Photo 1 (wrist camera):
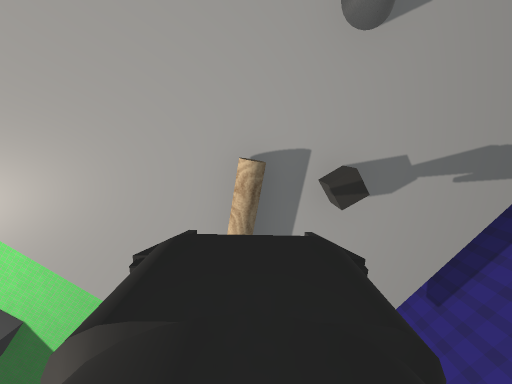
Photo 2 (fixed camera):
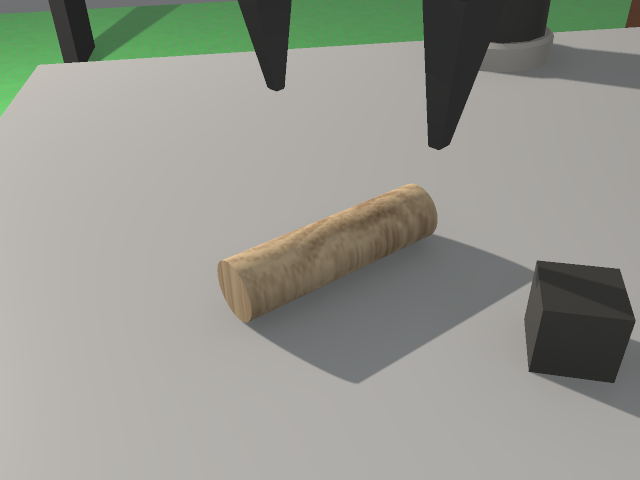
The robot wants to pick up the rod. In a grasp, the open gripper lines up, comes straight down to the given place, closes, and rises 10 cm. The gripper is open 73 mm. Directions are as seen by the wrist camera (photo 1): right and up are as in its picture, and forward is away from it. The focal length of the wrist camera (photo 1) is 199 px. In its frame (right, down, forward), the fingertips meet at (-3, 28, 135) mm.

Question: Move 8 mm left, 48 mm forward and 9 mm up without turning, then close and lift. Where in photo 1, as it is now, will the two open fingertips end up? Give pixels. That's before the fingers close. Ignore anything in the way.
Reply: (203, 212) and (282, 214)

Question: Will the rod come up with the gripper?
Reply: No
